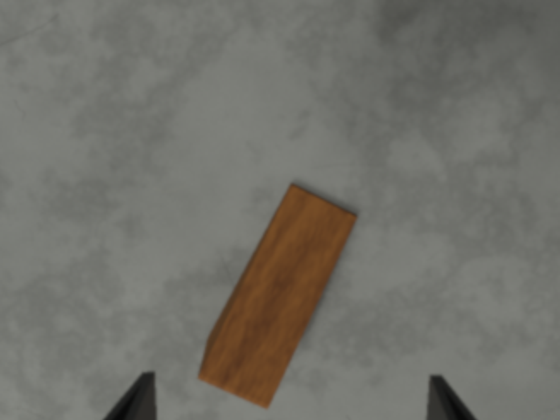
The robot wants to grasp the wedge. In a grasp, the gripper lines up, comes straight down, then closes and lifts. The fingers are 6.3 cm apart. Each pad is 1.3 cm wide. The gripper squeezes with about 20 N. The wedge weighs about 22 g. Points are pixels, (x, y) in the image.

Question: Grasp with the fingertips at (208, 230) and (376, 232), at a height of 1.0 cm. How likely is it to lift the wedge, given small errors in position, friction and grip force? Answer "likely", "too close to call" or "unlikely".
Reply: unlikely
